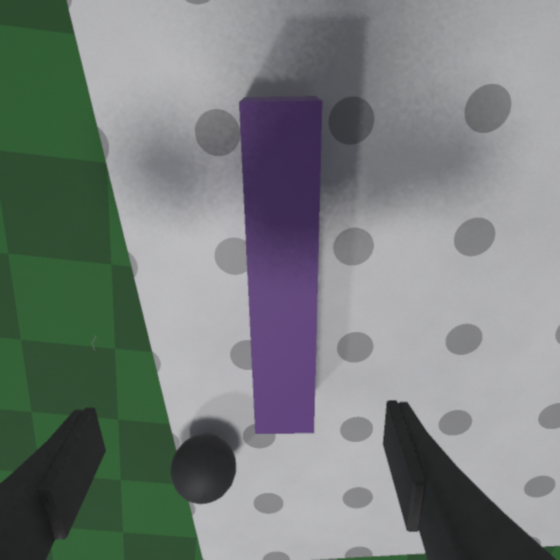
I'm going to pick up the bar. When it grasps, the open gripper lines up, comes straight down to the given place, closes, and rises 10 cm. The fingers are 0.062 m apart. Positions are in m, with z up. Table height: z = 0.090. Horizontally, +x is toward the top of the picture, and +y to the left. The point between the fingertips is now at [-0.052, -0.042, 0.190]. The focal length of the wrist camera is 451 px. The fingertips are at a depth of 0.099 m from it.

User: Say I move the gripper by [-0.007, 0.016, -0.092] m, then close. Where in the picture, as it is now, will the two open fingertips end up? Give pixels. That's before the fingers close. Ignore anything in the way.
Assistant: [143, 280] and [294, 276]

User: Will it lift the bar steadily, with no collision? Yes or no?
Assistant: No
